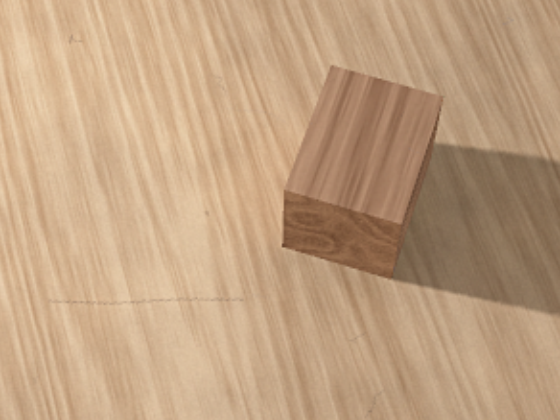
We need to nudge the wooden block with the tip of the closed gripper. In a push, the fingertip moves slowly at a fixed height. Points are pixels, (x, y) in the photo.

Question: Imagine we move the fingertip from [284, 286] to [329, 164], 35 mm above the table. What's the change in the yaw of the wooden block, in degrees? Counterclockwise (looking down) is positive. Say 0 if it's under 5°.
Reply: -22
